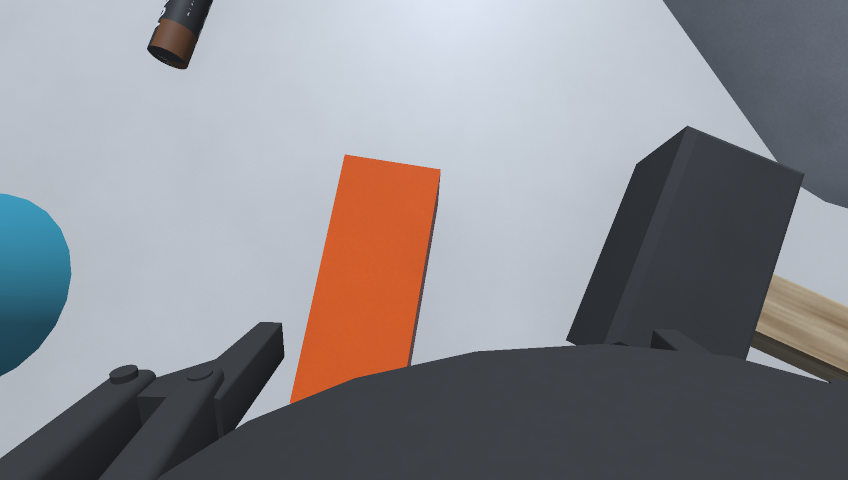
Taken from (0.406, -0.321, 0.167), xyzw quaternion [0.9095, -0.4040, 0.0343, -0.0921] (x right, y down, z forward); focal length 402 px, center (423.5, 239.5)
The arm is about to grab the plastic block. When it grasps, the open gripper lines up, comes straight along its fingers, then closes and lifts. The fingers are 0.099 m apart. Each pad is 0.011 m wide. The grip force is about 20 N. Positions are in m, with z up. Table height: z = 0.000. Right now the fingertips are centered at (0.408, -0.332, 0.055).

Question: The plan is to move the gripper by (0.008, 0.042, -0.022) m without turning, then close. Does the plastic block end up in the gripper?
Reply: Yes.

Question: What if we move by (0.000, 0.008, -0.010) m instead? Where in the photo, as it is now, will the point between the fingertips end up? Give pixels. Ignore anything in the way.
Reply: (442, 323)

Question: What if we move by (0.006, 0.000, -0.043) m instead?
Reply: (466, 324)

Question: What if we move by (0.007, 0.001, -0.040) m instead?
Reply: (465, 321)

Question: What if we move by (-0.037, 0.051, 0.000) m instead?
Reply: (237, 317)
